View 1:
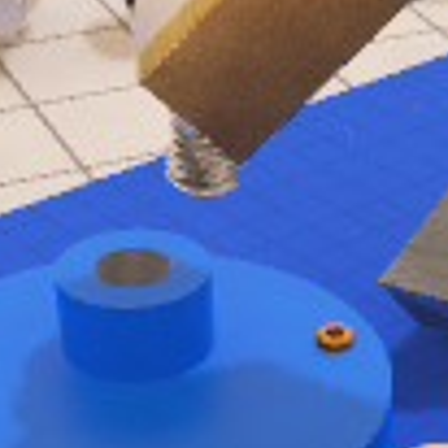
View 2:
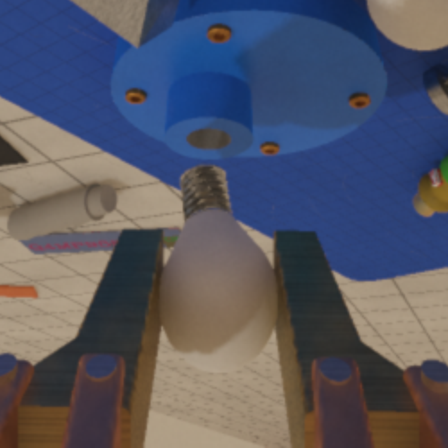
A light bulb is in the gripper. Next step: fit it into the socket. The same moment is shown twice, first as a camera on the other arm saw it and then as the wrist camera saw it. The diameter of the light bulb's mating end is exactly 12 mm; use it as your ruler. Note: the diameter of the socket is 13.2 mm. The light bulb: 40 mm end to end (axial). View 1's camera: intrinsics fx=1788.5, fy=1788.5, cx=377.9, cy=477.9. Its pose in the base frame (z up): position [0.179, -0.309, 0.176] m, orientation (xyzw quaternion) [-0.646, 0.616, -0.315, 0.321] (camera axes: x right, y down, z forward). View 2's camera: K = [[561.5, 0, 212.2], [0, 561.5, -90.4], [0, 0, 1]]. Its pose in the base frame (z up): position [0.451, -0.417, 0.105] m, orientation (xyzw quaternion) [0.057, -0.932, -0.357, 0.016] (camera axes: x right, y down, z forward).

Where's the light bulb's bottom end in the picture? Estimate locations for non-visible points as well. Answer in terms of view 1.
(202, 176)

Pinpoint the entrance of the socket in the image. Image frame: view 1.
(132, 267)

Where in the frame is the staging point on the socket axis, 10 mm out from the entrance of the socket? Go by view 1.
(128, 213)

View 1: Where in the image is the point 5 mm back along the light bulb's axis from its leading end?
(205, 150)

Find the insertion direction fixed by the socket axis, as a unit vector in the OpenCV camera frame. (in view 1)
[-0.01, 0.80, 0.59]

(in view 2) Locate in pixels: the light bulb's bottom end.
(202, 176)

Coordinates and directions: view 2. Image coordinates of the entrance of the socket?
(208, 139)

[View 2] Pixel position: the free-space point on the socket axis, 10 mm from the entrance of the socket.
(208, 174)

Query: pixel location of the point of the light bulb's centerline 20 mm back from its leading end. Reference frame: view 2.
(213, 259)

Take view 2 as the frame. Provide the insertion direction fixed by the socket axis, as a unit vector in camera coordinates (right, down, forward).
[0.01, -0.67, 0.74]

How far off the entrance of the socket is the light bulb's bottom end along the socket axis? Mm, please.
16 mm

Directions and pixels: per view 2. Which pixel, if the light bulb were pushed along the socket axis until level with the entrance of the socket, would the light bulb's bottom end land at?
(204, 118)

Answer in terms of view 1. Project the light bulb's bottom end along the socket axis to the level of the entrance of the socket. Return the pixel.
(206, 261)

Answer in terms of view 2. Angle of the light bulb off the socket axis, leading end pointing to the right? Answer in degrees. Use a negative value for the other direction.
-9

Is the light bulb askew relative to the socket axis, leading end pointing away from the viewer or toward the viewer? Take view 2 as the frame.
Away

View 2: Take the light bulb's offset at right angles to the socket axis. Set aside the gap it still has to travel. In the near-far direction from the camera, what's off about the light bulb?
It's too near the camera.

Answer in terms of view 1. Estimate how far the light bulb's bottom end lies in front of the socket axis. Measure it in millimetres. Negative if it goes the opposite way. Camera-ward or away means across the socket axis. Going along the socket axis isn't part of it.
-1

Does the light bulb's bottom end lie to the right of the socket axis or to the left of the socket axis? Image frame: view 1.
Right
